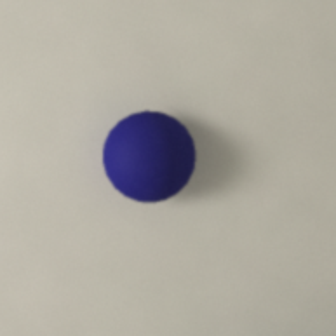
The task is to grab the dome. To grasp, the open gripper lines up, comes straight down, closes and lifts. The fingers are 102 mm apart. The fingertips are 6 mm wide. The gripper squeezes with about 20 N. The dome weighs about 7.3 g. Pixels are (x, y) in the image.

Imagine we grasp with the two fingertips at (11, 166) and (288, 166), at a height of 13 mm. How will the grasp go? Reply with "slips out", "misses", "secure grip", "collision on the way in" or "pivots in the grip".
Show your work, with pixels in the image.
Way in: clear.
The fingers overlap it by 5 mm from their tips.
They meet a corner or a slope.
That's too steep for friction to hold.
Answer: slips out
